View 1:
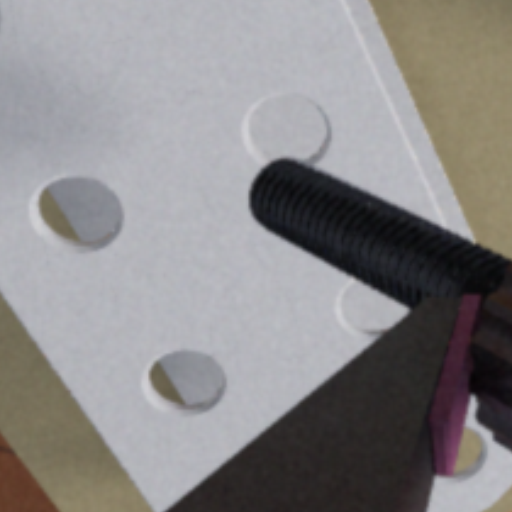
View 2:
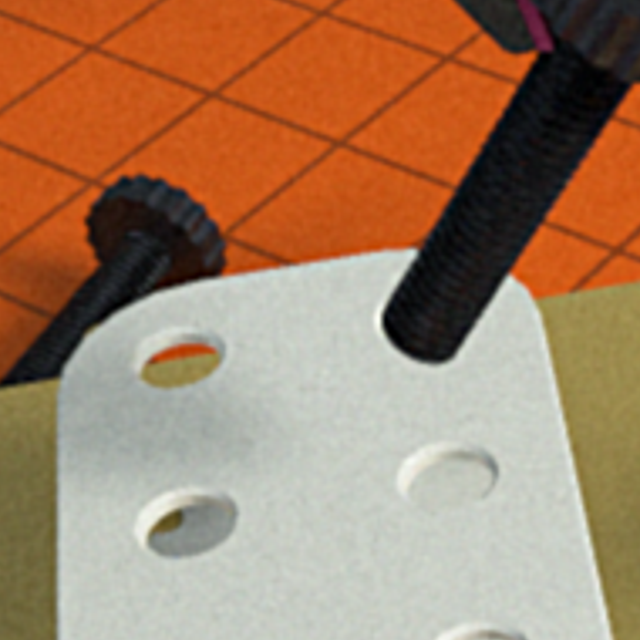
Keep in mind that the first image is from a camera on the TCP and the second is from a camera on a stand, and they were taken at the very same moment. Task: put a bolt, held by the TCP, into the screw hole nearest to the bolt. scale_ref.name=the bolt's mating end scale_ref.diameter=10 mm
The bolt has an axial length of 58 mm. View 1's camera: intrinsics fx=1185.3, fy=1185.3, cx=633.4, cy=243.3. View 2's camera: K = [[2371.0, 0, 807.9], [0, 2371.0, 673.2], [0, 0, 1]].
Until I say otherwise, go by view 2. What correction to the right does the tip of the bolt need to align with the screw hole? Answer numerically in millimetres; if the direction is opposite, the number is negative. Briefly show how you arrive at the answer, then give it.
Tip at (418, 333), screw hole at (447, 475)
Gap along the axis ≈ 21.8 mm
Pushed straight in, it lands at (448, 474)
Its miss has a component of 0.9 px to the right
Scale that way ≈ 8.4 px/mm
Offset = 0.9 / 8.4 = 0.1 mm
Answer: -0.1
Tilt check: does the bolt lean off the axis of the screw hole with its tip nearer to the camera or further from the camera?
Further
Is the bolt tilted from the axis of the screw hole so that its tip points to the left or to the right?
Left
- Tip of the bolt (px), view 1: (281, 193)
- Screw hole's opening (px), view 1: (287, 133)
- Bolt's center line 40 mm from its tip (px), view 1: (489, 300)
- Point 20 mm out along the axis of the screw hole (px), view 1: (282, 189)
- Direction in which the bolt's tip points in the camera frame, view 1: [-0.72, -0.30, 0.62]
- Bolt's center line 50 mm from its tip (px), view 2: (621, 12)
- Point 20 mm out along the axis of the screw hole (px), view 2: (420, 347)
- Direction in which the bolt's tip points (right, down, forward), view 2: [-0.51, 0.54, 0.67]
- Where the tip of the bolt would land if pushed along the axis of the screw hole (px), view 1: (287, 131)
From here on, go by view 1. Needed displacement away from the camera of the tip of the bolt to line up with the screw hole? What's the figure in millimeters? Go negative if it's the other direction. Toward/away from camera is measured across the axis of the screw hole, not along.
0.3
